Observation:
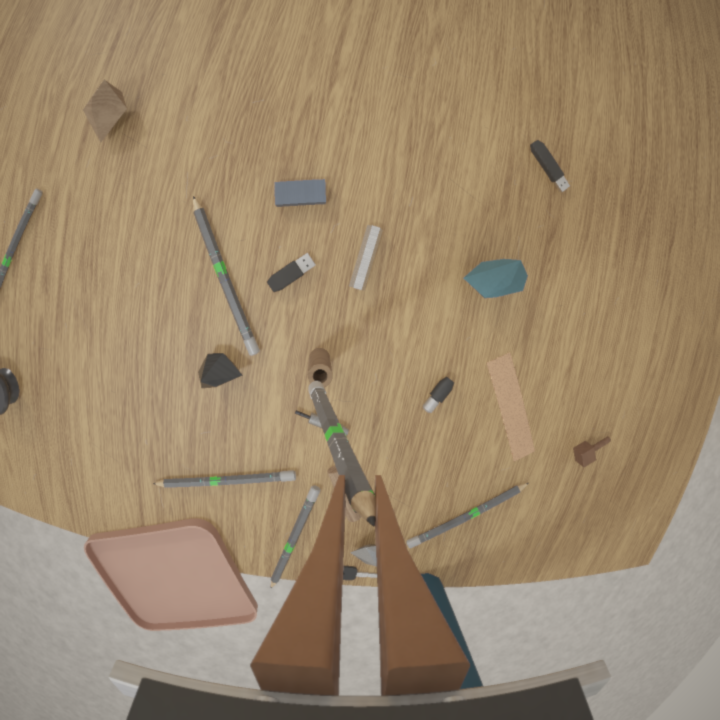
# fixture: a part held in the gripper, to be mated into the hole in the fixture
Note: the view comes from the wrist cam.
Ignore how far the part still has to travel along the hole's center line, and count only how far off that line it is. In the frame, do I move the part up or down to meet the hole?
down
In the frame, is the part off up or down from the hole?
up
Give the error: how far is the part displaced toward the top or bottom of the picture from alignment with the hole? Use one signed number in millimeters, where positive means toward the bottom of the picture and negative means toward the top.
-2.0 mm
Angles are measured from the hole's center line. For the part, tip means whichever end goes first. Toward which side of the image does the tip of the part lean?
Left
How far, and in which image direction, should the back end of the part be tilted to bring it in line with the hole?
7° to the left
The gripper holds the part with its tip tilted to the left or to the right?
The tip is tilted to the left.
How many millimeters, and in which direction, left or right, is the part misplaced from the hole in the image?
3.0 mm, left
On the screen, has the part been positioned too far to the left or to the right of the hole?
It has been positioned too far to the left.
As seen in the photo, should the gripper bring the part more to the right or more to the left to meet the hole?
It should bring it more to the right.
